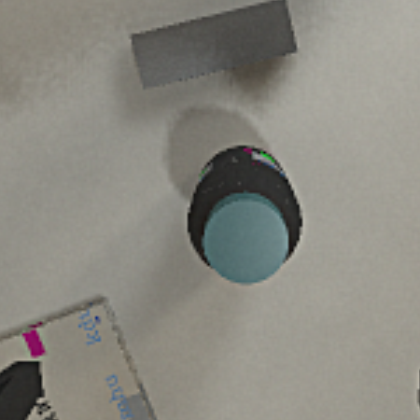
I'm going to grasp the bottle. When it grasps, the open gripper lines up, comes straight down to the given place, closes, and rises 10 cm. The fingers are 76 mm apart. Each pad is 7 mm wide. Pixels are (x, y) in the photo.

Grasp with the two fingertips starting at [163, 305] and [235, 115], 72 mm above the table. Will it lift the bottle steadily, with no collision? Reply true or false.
false
